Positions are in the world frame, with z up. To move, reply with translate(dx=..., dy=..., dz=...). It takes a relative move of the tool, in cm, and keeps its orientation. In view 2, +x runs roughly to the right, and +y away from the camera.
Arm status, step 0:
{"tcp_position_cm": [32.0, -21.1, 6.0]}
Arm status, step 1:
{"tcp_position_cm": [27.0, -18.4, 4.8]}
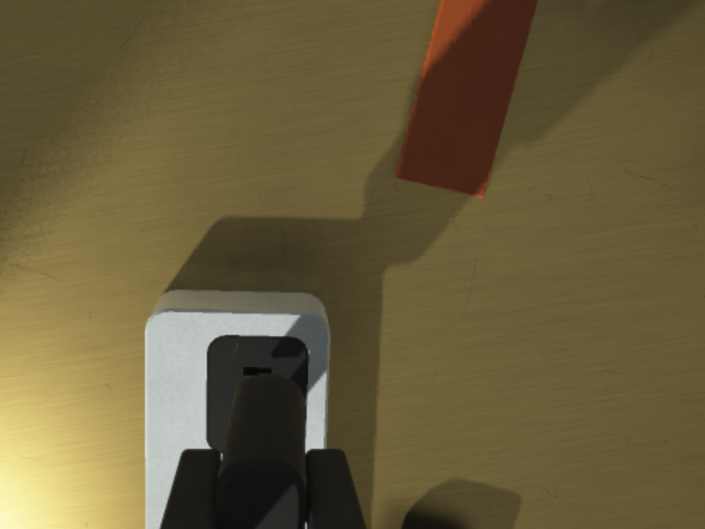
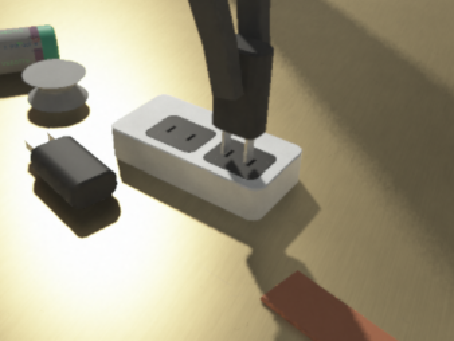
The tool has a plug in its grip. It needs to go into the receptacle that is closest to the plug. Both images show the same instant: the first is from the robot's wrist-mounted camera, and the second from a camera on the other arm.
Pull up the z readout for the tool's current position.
4.8

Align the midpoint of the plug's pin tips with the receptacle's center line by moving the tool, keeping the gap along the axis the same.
translate(dx=0.1, dy=0.3, dz=0.0)

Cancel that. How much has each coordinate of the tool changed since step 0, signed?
[-5.0, 2.7, -1.2]
